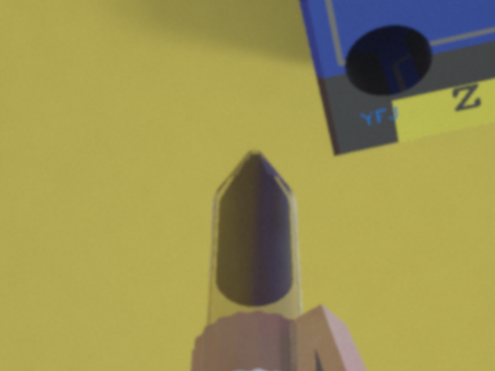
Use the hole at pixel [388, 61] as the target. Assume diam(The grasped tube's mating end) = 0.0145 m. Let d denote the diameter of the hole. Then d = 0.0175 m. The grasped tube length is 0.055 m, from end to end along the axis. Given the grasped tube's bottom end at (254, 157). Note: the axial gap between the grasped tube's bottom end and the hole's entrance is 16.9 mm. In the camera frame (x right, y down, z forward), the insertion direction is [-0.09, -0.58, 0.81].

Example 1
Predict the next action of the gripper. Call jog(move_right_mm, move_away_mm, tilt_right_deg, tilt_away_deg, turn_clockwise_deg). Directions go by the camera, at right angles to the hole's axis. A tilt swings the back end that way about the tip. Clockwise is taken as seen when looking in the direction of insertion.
jog(29.1, -1.7, 4, 5, 0)
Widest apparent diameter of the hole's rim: 89 px
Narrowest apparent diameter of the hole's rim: 69 px
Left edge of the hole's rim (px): (345, 71)
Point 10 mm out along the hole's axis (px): (399, 93)
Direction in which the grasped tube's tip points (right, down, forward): [0.00, -0.52, 0.85]
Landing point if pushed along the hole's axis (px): (247, 100)
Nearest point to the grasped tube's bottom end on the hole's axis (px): (407, 116)
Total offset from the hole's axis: 0.029 m
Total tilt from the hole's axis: 6°
